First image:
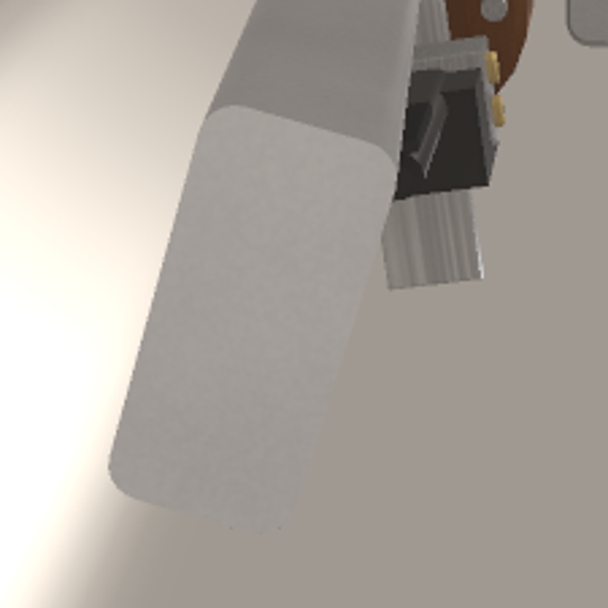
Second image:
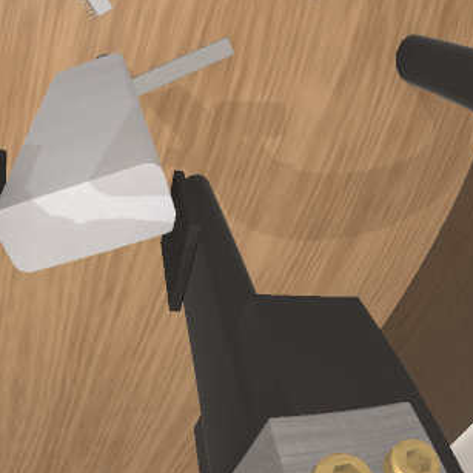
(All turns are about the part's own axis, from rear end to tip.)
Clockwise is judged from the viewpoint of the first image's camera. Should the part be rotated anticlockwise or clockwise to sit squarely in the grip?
Anticlockwise
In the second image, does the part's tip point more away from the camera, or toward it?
Away
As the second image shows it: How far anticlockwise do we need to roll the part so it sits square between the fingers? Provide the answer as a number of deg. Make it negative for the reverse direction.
-25
